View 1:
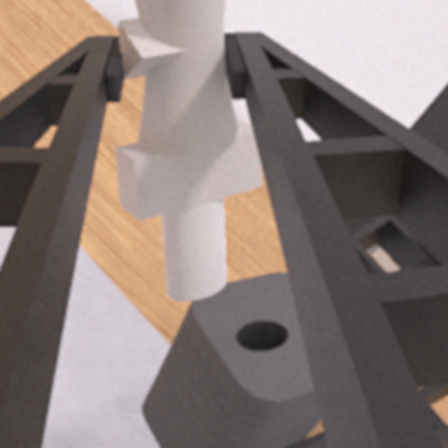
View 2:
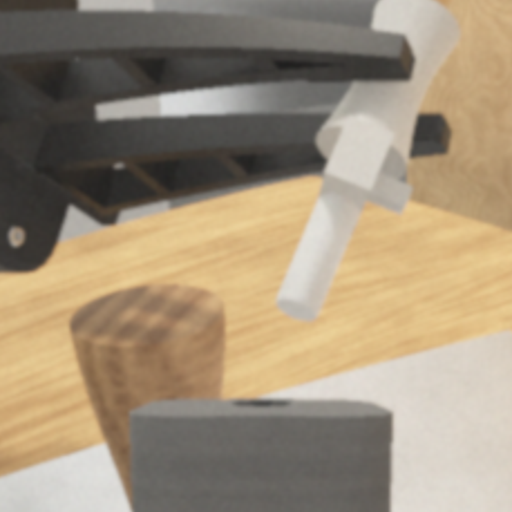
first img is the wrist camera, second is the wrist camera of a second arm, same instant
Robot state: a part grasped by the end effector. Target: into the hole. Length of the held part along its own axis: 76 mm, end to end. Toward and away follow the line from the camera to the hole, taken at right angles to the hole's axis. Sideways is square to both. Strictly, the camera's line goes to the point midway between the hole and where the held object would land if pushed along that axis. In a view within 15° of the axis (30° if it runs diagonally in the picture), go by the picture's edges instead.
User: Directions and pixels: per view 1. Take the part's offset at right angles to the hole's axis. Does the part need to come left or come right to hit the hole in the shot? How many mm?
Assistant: Right, 16 mm
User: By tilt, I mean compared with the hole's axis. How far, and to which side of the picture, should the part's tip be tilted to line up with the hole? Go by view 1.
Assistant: 23° to the left
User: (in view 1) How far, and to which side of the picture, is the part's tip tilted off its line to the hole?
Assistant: 23° to the right
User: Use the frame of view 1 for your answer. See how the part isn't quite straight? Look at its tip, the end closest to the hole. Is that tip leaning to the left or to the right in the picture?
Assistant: Right
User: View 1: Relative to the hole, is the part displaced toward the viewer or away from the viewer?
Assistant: Toward the viewer
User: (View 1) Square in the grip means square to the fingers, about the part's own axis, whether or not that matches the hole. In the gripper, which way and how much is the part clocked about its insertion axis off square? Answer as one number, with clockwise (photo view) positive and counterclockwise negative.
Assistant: -29°
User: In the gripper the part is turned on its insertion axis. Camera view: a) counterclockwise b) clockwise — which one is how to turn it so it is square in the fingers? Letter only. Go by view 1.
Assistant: b
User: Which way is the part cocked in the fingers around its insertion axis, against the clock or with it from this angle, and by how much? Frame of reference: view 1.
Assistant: Against the clock, 29°
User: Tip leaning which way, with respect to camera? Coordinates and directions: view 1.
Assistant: Toward the camera.
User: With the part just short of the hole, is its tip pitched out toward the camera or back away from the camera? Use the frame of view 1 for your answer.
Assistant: Out toward the camera
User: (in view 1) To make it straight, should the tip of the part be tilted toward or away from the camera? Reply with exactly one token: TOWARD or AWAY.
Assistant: AWAY
